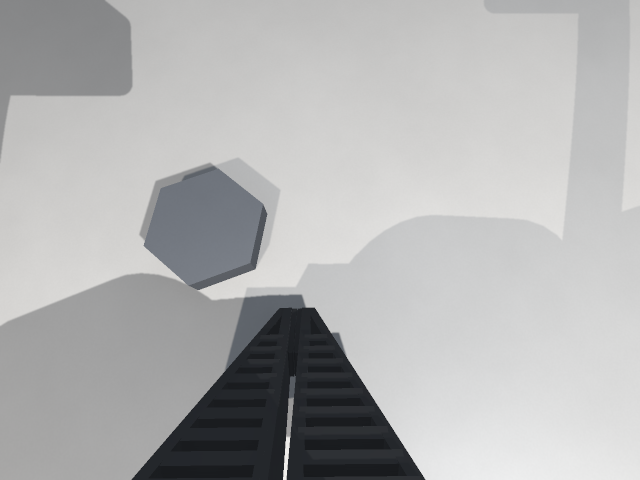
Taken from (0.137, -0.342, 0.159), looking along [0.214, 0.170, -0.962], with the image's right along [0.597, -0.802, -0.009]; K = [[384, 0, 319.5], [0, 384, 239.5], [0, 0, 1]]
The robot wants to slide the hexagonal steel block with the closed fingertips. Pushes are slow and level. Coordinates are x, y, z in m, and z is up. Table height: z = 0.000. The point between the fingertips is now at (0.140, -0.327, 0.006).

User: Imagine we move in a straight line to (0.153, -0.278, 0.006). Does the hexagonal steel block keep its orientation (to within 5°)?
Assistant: No

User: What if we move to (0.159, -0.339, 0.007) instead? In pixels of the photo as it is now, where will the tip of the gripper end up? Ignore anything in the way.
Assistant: (351, 298)

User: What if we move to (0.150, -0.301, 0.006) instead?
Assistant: (262, 261)

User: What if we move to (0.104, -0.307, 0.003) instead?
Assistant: (202, 364)

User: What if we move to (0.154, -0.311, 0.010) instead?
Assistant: (285, 265)

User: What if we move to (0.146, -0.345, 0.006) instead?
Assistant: (343, 336)
